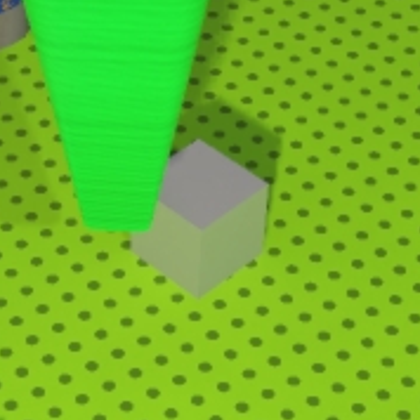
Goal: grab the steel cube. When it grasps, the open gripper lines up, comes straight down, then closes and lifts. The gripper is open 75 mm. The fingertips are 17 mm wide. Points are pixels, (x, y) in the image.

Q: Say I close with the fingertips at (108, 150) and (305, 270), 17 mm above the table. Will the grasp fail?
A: No
